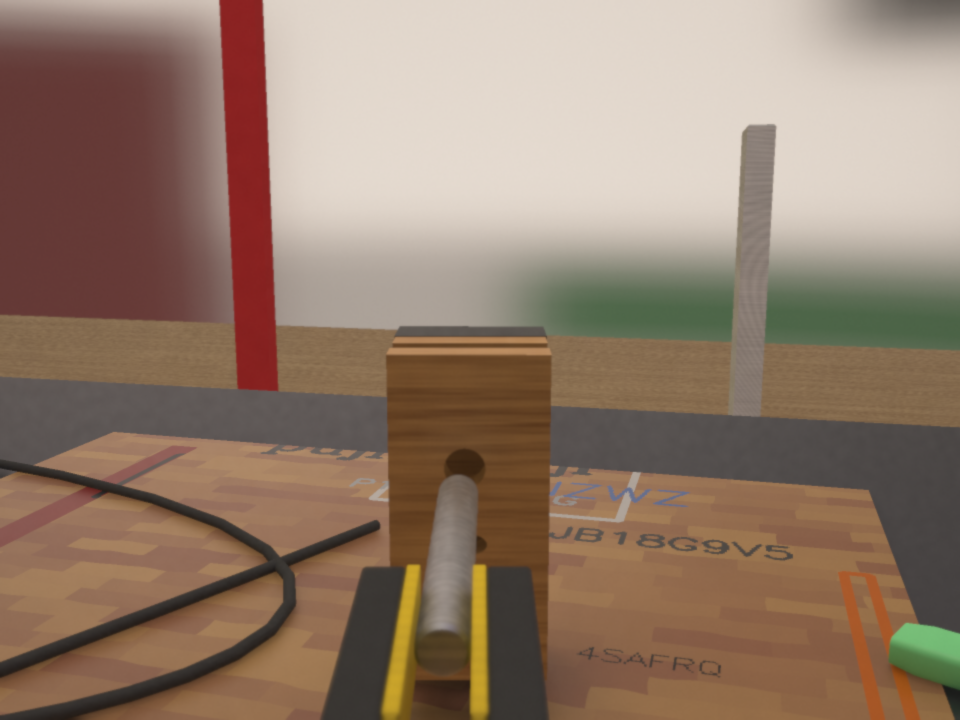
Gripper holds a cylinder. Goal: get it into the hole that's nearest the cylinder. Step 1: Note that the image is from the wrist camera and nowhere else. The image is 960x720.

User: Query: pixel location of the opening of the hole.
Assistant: (464, 468)

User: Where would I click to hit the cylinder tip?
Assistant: (458, 492)

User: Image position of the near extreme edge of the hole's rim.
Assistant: (466, 448)

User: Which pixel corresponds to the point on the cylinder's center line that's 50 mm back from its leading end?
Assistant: (446, 610)

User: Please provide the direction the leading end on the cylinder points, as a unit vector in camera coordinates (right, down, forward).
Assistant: [0.01, -0.19, 0.98]

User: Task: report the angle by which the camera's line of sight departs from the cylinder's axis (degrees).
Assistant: 18.8 deg

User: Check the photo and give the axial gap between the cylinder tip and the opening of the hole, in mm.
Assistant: 6.8 mm

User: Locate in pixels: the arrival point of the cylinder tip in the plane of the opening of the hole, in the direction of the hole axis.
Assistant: (459, 481)

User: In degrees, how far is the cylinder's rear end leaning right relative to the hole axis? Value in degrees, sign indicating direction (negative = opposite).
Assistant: -0.3

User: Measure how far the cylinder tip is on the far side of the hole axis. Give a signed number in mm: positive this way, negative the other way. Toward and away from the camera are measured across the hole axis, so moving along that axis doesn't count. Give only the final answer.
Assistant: 2.6

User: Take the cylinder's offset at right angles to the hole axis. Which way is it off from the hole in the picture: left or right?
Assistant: Left

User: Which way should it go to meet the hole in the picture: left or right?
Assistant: Right
